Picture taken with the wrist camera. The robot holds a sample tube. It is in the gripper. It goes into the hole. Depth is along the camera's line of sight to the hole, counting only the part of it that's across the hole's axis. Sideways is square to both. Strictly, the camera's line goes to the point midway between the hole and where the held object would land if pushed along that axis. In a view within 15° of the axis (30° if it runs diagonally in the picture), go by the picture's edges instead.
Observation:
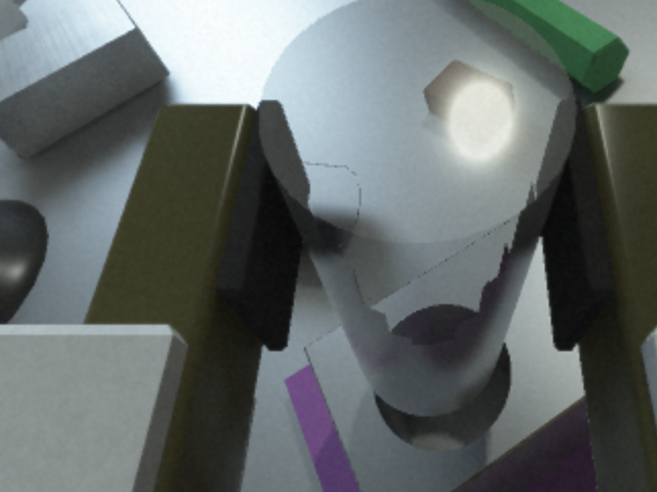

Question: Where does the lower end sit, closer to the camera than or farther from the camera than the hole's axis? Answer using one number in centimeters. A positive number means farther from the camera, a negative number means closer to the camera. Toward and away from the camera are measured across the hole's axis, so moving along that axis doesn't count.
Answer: 0.06
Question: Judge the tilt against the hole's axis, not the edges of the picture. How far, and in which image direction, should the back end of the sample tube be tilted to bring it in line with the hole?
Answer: 7° to the left
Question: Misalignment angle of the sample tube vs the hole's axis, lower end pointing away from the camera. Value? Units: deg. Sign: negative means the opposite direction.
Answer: 11
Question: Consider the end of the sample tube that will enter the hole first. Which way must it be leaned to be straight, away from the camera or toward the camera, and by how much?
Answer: Toward the camera, 11°
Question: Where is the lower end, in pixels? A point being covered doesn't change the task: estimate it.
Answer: (428, 338)
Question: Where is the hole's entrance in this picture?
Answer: (441, 371)
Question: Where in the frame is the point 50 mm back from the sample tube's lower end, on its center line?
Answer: (423, 227)
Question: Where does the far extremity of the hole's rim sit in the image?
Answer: (410, 314)
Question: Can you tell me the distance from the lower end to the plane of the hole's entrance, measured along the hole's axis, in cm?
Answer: 1.61 cm
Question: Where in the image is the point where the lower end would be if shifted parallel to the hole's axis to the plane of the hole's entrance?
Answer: (443, 367)
